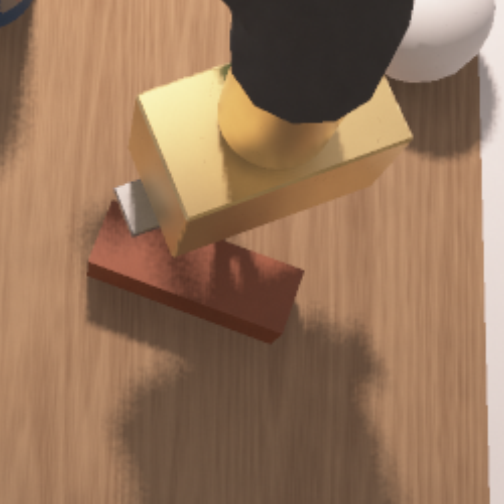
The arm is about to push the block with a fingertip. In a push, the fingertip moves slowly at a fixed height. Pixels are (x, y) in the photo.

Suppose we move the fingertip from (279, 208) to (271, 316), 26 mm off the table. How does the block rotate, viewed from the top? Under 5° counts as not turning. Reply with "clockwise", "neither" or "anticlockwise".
clockwise
